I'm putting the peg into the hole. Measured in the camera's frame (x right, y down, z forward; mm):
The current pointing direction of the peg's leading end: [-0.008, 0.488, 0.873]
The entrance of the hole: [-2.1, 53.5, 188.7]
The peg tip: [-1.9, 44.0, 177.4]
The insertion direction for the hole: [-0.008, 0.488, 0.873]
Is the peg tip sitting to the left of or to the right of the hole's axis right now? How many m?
0.000 m

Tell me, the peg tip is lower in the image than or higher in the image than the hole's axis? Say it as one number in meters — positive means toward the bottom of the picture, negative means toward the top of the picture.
-0.003

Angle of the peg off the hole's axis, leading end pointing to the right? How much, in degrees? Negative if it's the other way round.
0
